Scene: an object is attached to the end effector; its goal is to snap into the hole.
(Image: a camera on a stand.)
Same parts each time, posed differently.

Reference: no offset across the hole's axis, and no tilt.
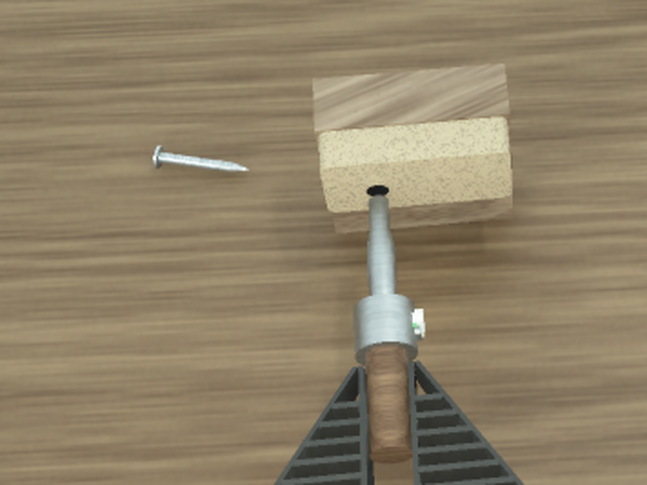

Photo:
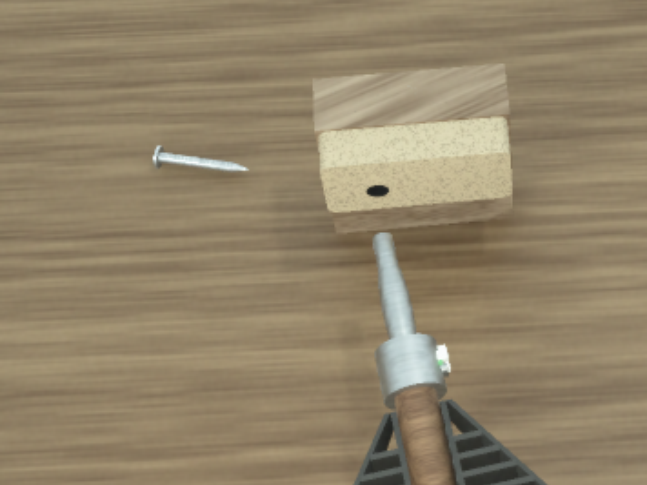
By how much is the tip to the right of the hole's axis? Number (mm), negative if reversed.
+0.5

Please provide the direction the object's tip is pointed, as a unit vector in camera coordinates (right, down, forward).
[-0.24, -0.82, 0.52]

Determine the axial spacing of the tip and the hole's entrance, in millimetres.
18.1 mm

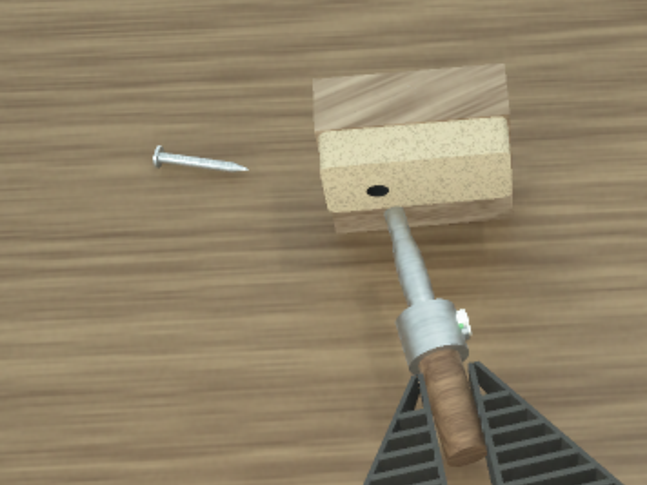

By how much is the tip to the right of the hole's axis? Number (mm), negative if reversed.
+4.4

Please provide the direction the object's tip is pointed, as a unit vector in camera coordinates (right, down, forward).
[-0.30, -0.79, 0.53]

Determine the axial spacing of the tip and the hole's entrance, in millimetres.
6.7 mm

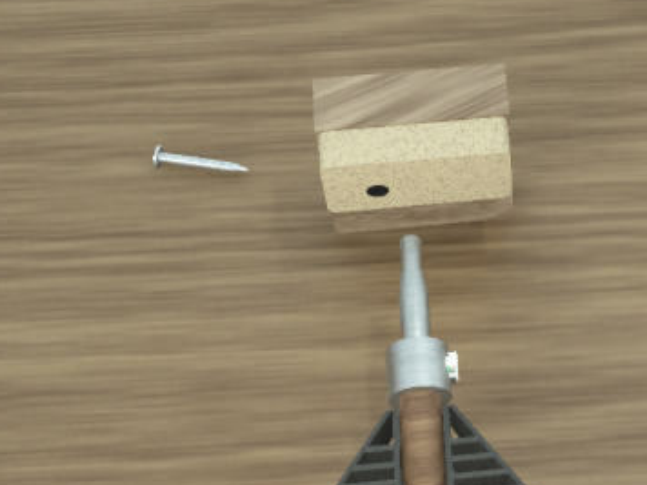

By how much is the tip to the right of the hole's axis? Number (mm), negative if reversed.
+8.7

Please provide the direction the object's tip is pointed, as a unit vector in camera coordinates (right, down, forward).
[-0.10, -0.82, 0.56]

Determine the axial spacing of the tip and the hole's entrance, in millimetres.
17.5 mm

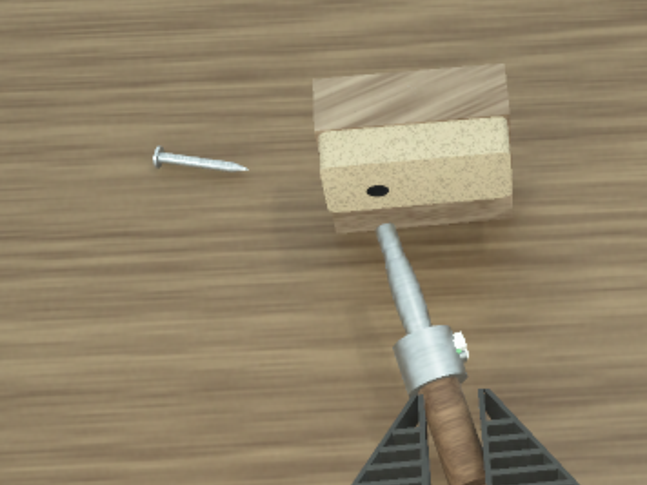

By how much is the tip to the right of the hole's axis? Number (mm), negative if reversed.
+1.4

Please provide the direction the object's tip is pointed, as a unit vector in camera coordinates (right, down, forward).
[-0.34, -0.86, 0.39]

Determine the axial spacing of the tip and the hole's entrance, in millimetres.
12.8 mm

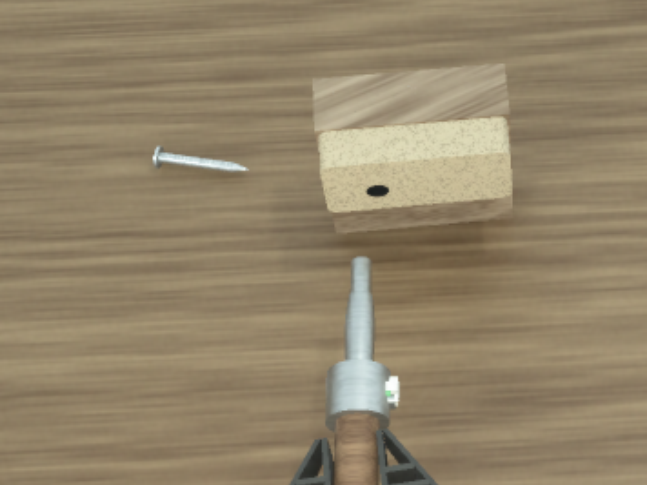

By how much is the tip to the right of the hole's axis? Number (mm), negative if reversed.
-5.9

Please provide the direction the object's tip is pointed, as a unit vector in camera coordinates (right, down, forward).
[-0.04, -0.81, 0.58]

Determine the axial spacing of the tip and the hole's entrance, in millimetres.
23.6 mm

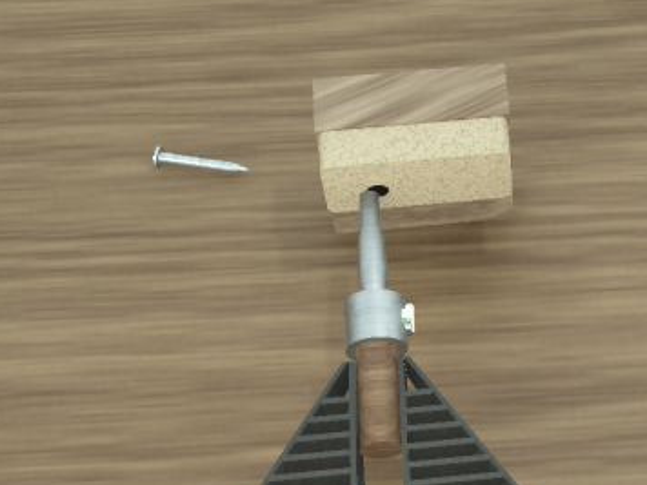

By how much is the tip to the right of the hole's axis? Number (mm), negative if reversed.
-2.7

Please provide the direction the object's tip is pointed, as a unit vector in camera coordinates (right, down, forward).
[-0.10, -0.83, 0.55]

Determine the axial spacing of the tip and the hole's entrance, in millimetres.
1.4 mm

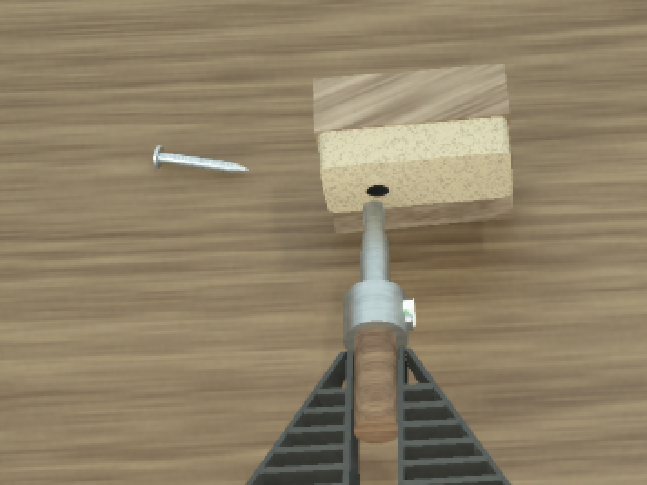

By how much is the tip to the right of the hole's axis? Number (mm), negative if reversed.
-1.4

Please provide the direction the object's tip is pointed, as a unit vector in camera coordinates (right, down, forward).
[-0.09, -0.68, 0.73]

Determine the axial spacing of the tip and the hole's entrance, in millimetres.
5.4 mm
